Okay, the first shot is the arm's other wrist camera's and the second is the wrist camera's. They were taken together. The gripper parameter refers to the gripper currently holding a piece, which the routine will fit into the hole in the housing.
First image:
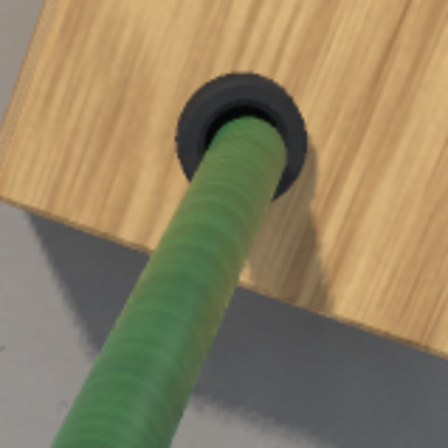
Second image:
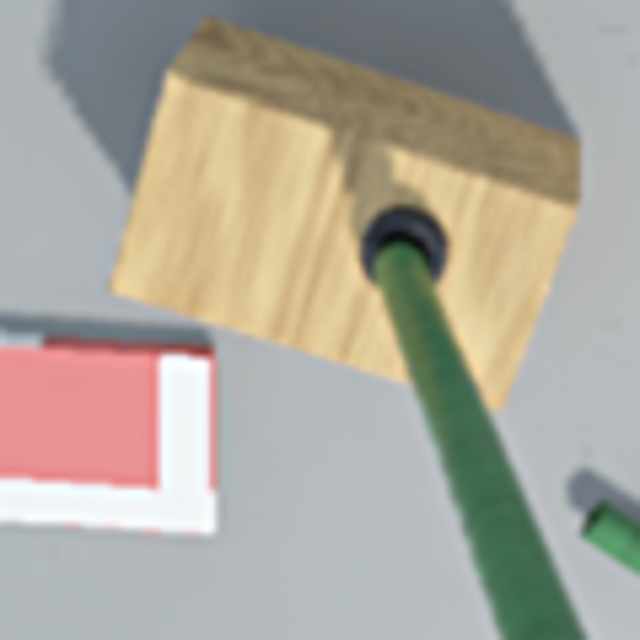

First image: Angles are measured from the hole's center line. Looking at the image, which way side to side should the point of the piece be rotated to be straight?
Left
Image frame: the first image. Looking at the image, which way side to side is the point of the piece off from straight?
Right
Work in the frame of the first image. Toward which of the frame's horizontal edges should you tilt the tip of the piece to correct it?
Toward the bottom edge
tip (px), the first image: (247,156)
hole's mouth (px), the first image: (243,146)
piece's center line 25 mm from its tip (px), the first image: (203,251)
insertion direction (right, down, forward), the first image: [0.00, -0.42, 0.91]
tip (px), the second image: (399,270)
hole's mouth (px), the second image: (402,258)
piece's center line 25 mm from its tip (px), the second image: (429,346)
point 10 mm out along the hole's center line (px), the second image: (394,292)
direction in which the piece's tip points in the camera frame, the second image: [-0.22, -0.29, 0.93]
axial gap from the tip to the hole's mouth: 4 mm
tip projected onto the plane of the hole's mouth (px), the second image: (402,257)
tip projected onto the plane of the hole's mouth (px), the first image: (243,147)
